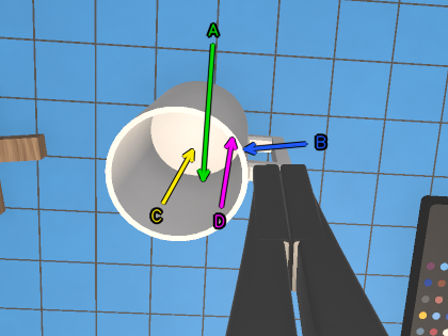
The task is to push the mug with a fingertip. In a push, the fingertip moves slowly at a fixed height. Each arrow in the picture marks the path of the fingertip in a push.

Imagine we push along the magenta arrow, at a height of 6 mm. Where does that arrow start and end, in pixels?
From (221, 206) to (232, 139)

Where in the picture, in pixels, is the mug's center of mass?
(199, 146)

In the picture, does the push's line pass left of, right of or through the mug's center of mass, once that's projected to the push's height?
Right of it

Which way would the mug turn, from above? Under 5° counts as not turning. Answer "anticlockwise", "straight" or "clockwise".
anticlockwise
